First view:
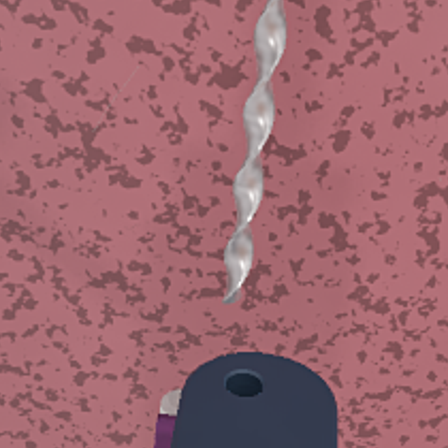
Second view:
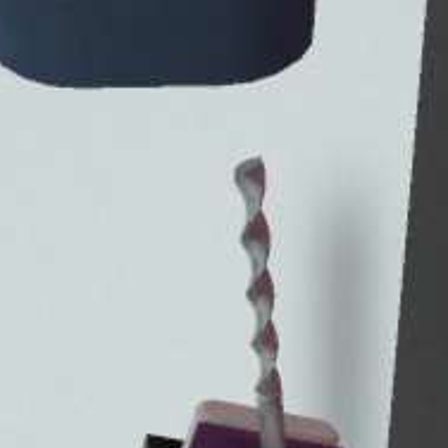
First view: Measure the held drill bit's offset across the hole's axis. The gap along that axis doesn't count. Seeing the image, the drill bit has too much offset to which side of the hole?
The left
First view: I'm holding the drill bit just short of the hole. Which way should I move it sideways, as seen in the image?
Right.
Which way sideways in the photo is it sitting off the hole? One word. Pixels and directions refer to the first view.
left
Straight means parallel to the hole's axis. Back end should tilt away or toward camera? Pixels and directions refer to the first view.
toward
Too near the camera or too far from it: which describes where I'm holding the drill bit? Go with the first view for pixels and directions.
Too far from it.
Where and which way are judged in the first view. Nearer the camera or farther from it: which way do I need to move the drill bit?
Nearer the camera.
